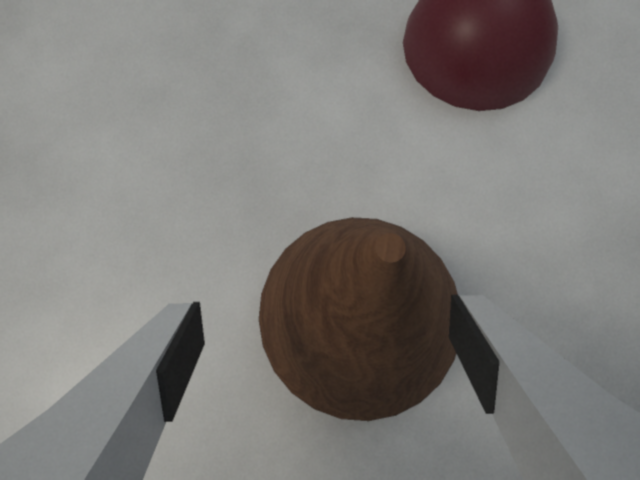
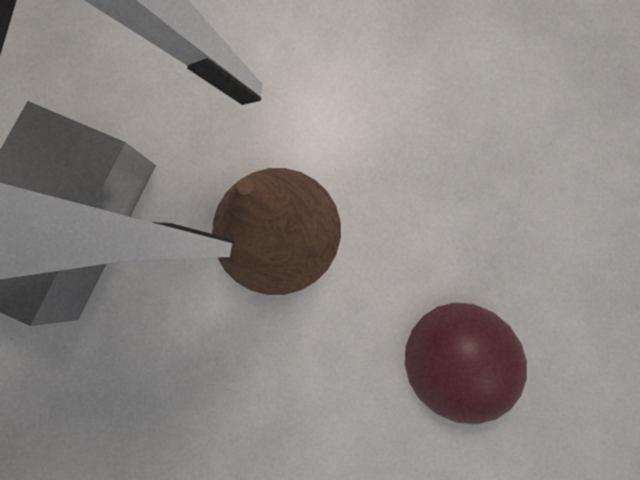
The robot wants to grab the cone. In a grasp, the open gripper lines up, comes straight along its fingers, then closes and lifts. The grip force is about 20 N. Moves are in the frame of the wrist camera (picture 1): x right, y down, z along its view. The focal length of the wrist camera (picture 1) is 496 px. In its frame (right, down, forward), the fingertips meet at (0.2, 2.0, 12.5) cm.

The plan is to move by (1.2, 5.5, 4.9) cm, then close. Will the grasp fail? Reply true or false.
true

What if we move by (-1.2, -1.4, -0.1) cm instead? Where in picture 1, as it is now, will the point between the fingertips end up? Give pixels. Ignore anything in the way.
(278, 262)

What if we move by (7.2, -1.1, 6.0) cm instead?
(517, 264)

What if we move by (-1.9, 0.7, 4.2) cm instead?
(267, 320)

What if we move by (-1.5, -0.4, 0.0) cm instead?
(264, 304)

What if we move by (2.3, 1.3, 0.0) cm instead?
(418, 369)

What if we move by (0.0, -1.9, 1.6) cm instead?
(325, 241)

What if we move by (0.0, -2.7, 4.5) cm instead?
(324, 220)
